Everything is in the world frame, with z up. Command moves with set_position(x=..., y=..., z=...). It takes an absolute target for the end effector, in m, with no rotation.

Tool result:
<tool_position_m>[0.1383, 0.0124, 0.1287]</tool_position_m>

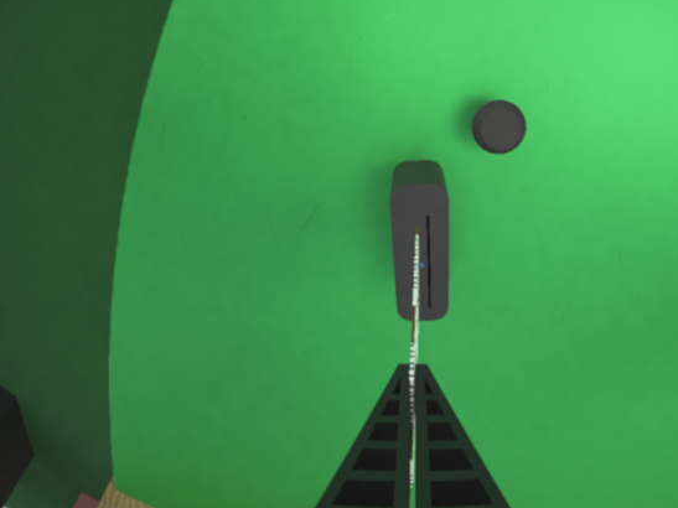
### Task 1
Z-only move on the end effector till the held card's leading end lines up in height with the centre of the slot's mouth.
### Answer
set_position(x=0.1383, y=0.0124, z=0.1000)

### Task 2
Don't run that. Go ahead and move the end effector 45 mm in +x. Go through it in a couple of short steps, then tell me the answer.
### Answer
Now at [0.1383, 0.0124, 0.1287]
Move by [0.0450, 0.0000, 0.0000]
x: 0.1383 + 0.0450 = 0.1833
y: 0.0124 + 0.0000 = 0.0124
z: 0.1287 + 0.0000 = 0.1287
Answer: set_position(x=0.1833, y=0.0124, z=0.1287)
